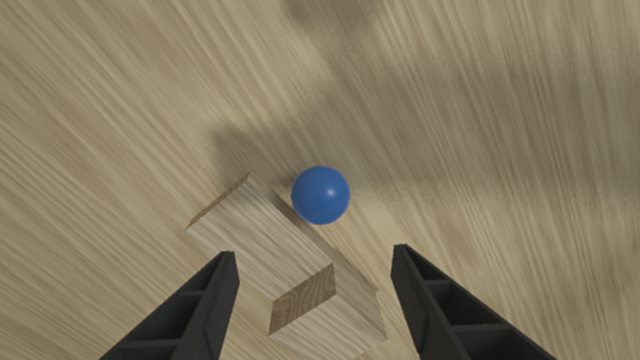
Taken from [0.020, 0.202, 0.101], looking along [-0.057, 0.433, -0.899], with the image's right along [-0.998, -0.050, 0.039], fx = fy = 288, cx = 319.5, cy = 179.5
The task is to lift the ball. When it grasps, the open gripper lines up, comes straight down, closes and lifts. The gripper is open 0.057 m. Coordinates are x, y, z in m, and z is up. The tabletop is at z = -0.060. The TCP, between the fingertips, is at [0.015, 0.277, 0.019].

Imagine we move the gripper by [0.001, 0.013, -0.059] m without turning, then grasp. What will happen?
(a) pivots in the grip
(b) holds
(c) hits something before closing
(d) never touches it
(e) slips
b

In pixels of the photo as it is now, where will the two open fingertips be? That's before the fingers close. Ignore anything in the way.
[260, 210] and [359, 206]

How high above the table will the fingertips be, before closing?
0.019 m
